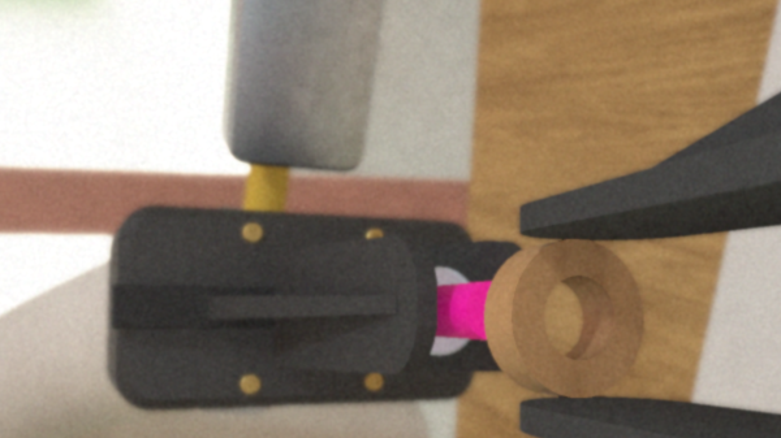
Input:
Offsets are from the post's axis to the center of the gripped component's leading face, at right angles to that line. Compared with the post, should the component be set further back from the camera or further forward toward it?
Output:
Further forward
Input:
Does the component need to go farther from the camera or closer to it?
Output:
Closer to the camera, by 4 mm.
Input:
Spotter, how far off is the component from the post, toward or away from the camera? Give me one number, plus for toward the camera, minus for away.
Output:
-4 mm
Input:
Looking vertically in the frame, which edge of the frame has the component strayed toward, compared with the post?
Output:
The bottom edge
